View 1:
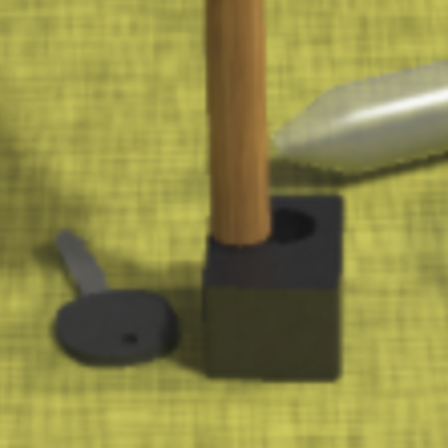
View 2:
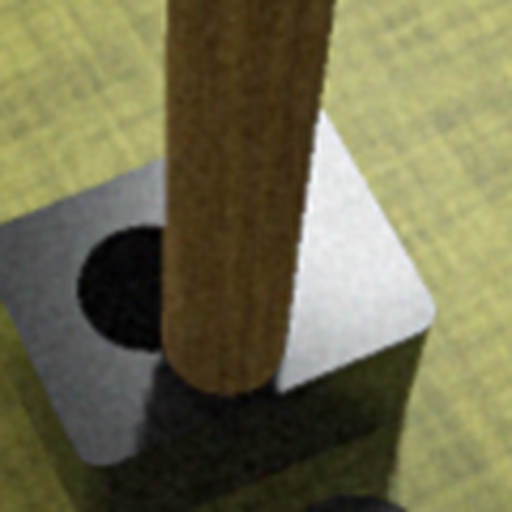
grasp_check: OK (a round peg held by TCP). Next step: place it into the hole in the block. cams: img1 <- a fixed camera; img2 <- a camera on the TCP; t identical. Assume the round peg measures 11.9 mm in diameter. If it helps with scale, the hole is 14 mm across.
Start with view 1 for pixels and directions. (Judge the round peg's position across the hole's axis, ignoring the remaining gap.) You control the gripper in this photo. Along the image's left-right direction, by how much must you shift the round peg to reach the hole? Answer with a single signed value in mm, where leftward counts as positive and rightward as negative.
-8.6 mm
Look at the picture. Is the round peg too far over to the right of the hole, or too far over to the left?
left
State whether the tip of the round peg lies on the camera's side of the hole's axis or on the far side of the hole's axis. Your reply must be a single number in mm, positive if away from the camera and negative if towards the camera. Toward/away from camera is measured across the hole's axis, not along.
-3.6
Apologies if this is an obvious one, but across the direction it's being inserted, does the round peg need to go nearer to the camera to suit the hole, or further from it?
further
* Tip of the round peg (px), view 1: (240, 230)
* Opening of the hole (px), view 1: (282, 225)
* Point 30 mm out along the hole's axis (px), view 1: (280, 93)
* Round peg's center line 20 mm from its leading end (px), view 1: (237, 142)
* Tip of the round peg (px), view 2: (225, 337)
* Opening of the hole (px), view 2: (149, 287)
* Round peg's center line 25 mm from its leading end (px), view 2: (235, 206)
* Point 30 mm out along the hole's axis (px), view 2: (147, 121)
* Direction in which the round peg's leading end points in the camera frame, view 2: [-0.03, 0.37, 0.93]
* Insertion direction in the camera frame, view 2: [-0.03, 0.37, 0.93]
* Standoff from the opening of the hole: 1.2 mm
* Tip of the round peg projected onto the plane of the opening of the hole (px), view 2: (225, 342)
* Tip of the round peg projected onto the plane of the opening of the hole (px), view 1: (240, 235)
